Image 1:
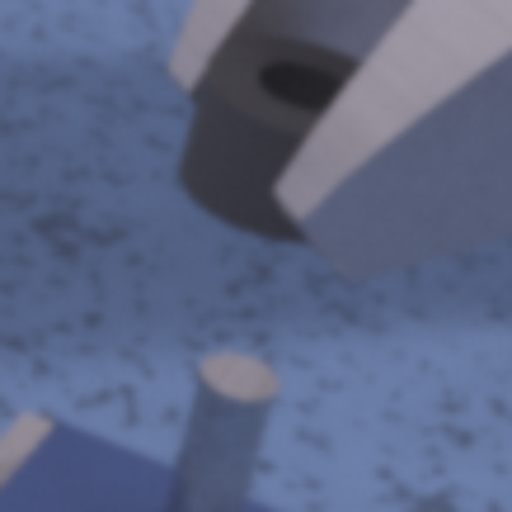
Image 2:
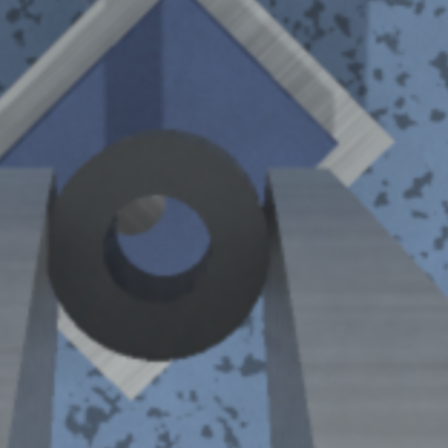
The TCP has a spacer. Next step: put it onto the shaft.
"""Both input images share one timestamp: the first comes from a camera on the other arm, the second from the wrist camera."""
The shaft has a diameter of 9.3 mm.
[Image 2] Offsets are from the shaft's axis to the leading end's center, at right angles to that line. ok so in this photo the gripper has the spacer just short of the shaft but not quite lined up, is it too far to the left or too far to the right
too far to the right

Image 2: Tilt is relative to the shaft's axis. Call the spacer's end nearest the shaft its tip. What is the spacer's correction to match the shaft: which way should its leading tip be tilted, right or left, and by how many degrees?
Left, 3 degrees

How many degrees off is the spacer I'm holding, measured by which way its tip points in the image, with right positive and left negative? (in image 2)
3°
